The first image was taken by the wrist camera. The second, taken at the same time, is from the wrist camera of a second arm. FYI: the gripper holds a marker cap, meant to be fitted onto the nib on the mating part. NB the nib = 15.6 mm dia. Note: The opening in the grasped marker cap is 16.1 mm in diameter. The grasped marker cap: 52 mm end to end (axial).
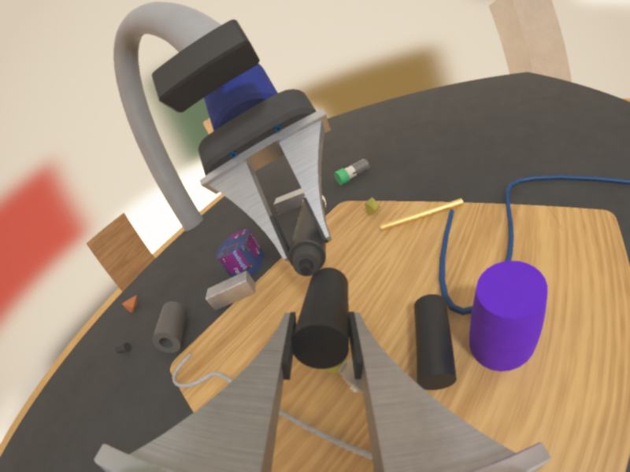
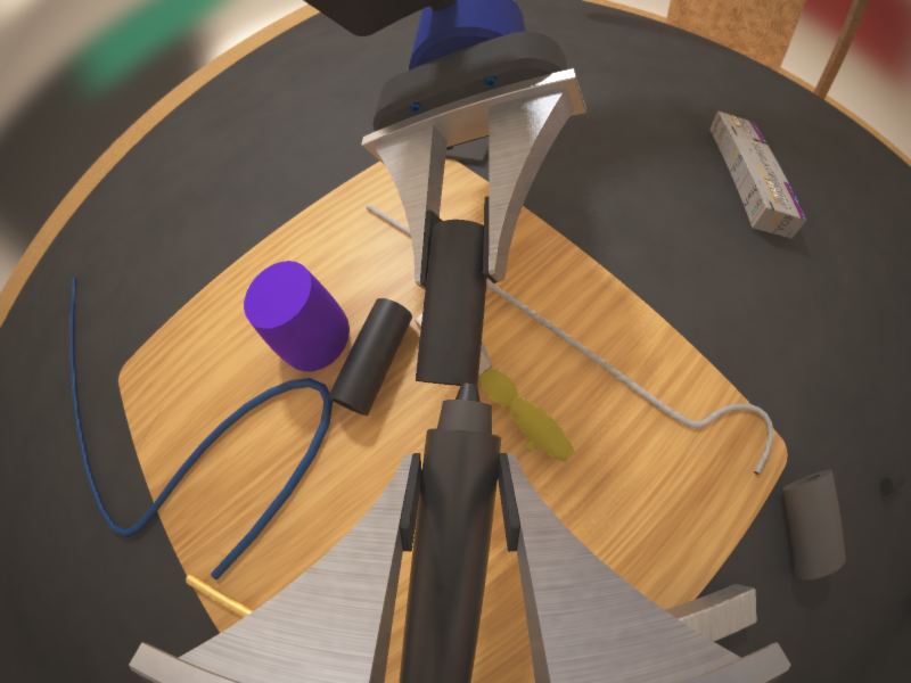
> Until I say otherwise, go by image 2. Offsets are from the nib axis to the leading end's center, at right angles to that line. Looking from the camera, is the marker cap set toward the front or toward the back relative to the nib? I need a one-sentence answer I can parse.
It is set toward the back.
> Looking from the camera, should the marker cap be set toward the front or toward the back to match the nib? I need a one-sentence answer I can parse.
It should be set toward the front.
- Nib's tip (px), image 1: x=305, y=270
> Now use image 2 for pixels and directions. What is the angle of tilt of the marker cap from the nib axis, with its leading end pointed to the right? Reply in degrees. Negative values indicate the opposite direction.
1
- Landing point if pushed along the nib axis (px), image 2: x=445, y=389
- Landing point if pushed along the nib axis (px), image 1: x=328, y=283
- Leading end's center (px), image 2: x=446, y=384
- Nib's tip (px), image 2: x=469, y=385
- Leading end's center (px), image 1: x=328, y=285
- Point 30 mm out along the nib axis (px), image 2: x=478, y=290
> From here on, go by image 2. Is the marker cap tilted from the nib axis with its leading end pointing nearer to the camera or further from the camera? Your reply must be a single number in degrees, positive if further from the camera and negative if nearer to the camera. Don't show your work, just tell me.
10
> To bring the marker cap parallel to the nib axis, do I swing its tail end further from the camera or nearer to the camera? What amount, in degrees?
Further, 10°
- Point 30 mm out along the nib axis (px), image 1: x=300, y=307
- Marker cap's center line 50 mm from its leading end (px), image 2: x=461, y=237
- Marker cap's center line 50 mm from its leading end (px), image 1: x=320, y=344
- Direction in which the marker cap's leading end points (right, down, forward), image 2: [-0.10, 0.98, -0.15]
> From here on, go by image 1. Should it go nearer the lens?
Yes
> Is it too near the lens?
No
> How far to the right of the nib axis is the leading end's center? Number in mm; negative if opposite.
12
